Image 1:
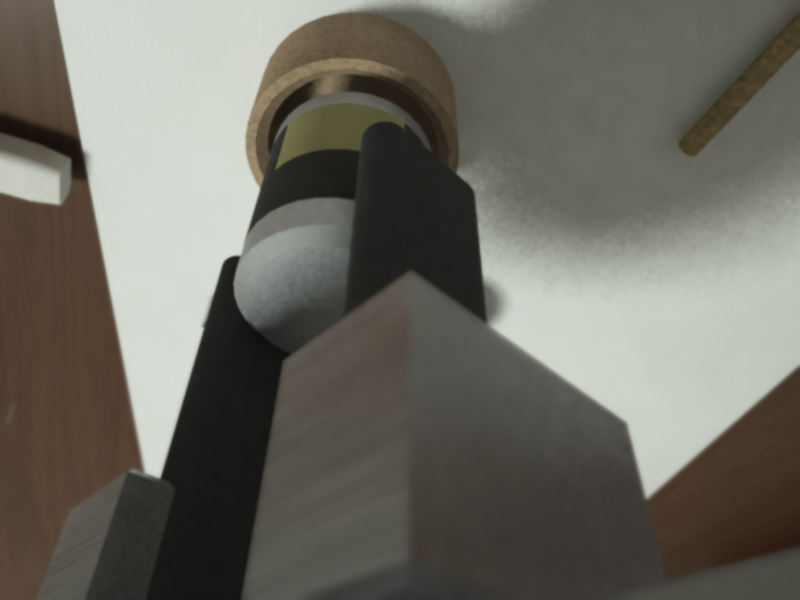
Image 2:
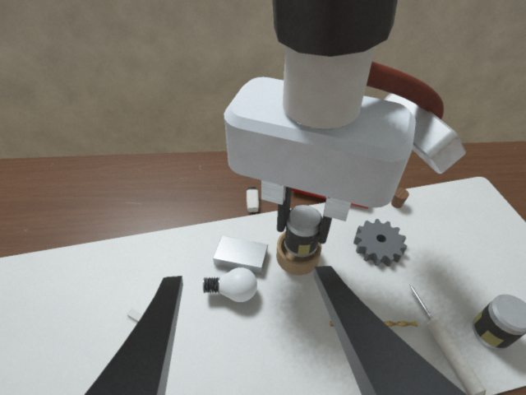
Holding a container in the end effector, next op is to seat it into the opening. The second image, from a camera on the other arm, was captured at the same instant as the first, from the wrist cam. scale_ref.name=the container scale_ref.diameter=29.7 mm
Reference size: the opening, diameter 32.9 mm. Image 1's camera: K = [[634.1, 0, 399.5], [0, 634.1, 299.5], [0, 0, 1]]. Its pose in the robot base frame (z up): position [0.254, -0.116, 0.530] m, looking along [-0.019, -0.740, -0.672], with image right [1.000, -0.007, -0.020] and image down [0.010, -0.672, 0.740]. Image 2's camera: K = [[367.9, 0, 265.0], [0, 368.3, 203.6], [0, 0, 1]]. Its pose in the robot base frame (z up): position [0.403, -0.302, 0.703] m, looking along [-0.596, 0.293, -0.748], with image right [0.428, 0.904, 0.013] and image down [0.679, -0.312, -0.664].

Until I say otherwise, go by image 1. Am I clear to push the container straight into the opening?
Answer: Not yet. Move the container 1 mm away from the camera. Then slide it straight in.
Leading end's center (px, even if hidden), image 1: [354, 158]
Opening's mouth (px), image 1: [352, 159]
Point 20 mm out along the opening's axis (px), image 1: [344, 228]
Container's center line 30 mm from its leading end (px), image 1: [338, 269]
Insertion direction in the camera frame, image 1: [0.02, -0.74, 0.67]
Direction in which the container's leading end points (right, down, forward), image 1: [0.03, -0.73, 0.68]
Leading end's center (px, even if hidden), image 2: [300, 244]
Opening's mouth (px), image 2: [299, 245]
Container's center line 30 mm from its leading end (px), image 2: [303, 223]
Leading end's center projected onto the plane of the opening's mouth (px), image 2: [300, 245]
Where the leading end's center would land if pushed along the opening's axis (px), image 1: [354, 154]
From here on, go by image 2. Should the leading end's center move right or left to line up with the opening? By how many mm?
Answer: Left, 1 mm
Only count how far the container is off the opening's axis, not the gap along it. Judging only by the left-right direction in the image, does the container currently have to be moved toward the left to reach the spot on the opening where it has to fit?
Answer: Yes
